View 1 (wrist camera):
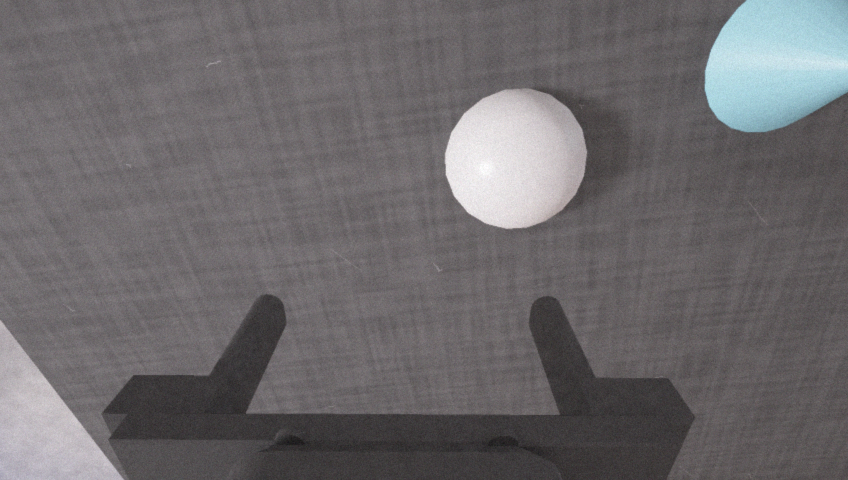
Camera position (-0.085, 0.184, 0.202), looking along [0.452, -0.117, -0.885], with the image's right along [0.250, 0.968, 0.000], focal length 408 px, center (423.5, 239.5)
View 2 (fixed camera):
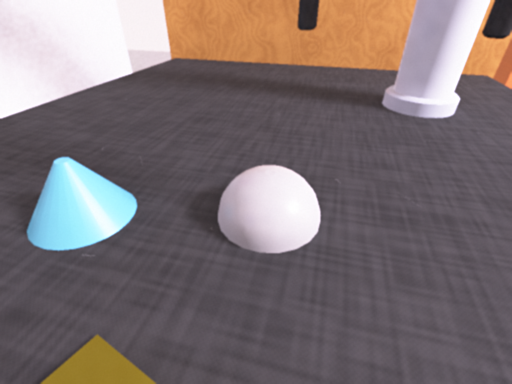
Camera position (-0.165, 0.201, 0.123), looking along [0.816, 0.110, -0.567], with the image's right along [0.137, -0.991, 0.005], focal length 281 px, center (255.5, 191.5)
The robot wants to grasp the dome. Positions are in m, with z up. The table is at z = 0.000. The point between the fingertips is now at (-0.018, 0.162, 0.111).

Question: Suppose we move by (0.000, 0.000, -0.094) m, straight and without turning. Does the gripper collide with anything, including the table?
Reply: Yes
